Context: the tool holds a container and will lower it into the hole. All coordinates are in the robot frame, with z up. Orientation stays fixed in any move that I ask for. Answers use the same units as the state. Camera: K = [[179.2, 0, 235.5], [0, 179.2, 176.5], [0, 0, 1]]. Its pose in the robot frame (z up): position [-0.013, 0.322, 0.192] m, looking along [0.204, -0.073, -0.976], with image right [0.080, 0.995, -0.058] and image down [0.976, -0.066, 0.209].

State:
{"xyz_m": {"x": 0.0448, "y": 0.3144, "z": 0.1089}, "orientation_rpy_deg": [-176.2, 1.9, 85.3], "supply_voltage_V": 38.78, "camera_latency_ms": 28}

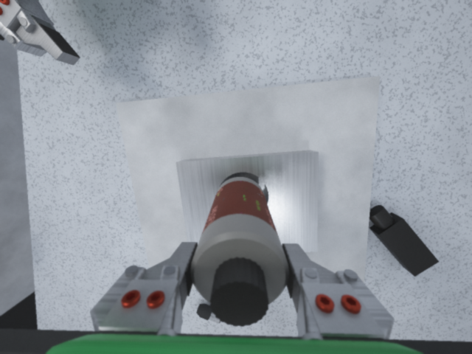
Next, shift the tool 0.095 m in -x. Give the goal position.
{"x": -0.0502, "y": 0.3144, "z": 0.1089}
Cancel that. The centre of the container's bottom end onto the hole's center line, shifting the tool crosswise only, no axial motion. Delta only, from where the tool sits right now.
{"x": 0.0000, "y": 0.0025, "z": 0.0000}
